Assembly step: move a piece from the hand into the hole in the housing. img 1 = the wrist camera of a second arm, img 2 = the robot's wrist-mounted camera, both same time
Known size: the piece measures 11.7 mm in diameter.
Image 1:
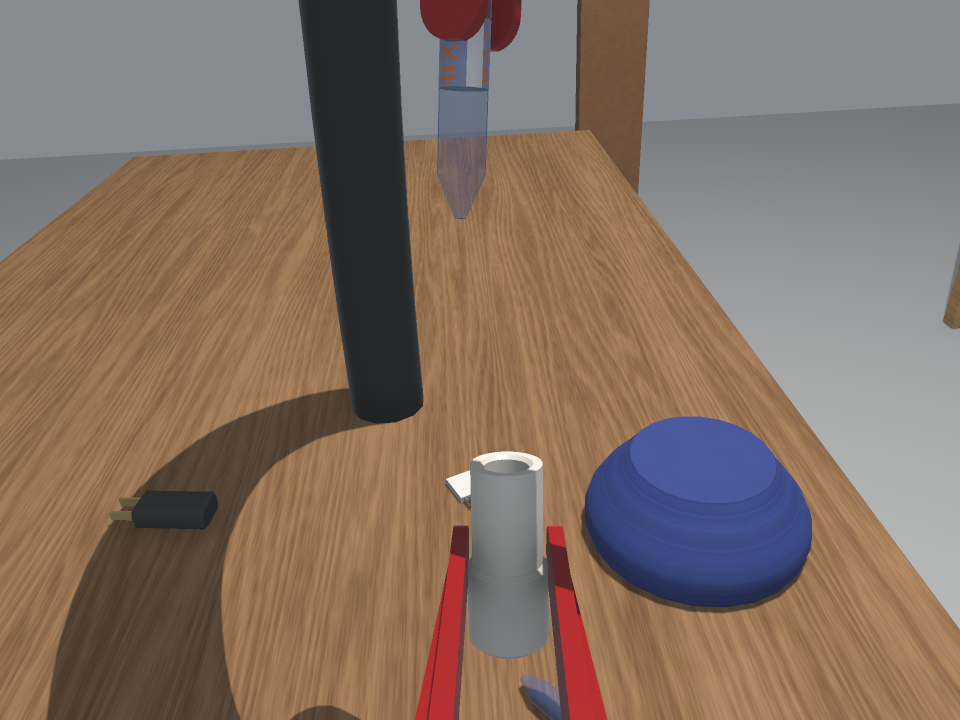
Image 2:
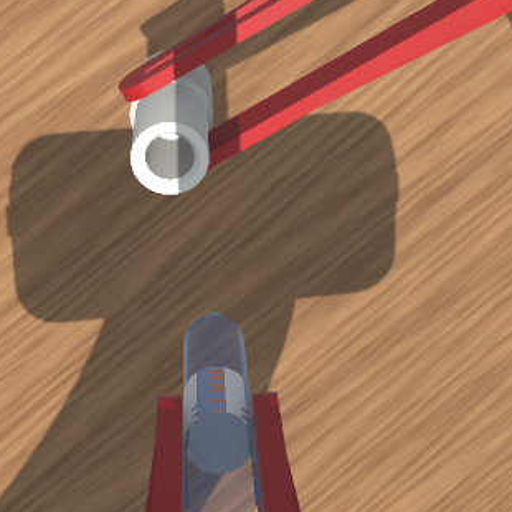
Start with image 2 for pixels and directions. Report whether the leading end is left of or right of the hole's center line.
right

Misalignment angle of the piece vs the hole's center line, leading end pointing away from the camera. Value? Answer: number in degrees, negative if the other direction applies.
4

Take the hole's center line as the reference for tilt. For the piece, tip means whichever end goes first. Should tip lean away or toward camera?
toward

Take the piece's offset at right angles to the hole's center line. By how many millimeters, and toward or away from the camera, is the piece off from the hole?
7 mm away from the camera.

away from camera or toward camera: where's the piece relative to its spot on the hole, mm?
away from camera, 7 mm
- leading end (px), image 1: [460, 218]
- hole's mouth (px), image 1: [506, 463]
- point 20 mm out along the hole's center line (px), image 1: [505, 390]
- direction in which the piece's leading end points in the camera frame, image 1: [-0.03, 0.97, 0.24]
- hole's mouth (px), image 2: [169, 158]
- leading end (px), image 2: [212, 318]
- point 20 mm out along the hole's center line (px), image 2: [168, 193]
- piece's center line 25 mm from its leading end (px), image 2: [215, 381]
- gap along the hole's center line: 65 mm
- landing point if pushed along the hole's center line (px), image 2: [208, 182]
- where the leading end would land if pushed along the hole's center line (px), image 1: [466, 470]
